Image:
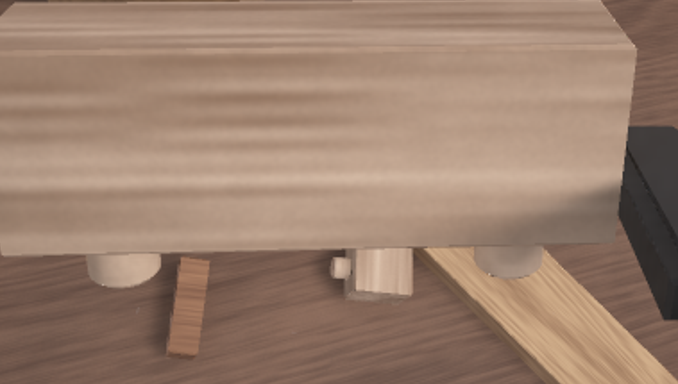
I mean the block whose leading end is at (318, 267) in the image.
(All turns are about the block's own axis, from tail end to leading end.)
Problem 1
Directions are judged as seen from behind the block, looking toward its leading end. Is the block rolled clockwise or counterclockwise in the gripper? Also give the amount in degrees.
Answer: counterclockwise, 2°
